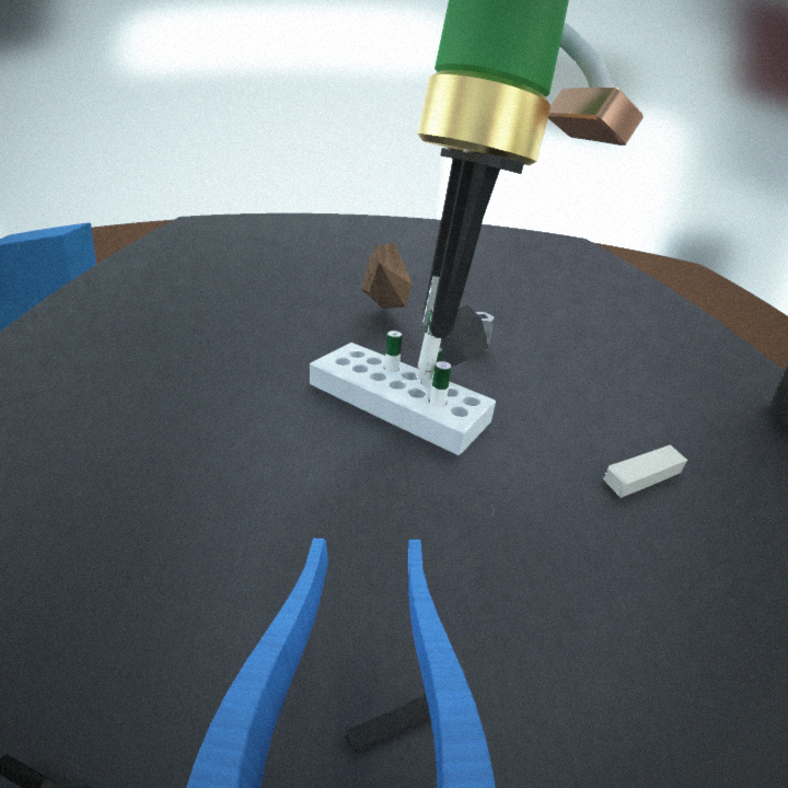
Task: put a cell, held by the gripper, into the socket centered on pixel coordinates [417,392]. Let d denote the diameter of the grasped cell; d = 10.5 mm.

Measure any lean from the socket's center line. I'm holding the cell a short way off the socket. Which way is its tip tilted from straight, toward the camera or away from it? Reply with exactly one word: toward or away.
toward
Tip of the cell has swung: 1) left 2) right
1
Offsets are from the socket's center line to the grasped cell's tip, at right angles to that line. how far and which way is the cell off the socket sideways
3.0 mm right
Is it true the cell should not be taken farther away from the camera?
No
